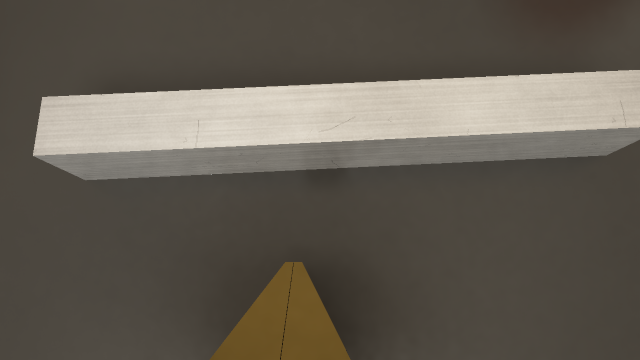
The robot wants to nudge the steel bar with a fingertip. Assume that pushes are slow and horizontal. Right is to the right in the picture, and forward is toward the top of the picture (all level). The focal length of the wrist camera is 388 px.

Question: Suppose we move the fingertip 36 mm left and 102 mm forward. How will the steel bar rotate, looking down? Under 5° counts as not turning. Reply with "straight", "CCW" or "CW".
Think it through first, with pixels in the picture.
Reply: The push goes from (294, 275) to (216, 37).
In the picture, it goes mostly up.
The center of mass is at (348, 128).
The push's line passes left of the center of mass.
Pushing up, left of the center of mass, turns it clockwise.
Answer: CW
